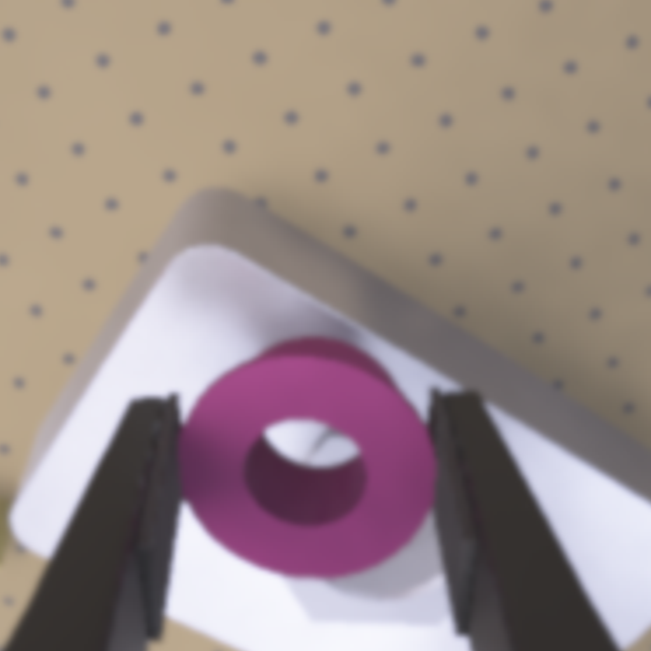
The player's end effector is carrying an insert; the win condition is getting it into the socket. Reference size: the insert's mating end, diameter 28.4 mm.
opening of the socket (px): (387, 539)
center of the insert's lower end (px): (317, 416)
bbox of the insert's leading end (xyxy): [230, 336, 406, 491]
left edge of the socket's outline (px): (309, 546)
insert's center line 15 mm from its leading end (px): (306, 466)
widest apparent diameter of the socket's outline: 157 px
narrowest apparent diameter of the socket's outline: 121 px
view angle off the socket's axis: 40 degrees
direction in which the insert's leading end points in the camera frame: [0.14, -0.49, 0.86]
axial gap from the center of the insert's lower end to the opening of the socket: 15.6 mm
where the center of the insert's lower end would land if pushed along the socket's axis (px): (314, 367)
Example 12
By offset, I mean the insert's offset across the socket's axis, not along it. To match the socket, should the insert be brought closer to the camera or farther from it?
Farther
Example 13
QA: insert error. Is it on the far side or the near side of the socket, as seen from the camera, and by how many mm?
Near side, 39.4 mm
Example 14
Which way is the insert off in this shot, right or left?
It's off to the left.
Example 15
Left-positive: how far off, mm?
10.2 mm
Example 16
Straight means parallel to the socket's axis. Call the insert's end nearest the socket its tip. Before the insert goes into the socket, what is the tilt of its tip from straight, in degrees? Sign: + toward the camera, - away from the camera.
-4°
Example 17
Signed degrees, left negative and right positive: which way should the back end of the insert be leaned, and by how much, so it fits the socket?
+7°
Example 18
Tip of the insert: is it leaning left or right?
Right.
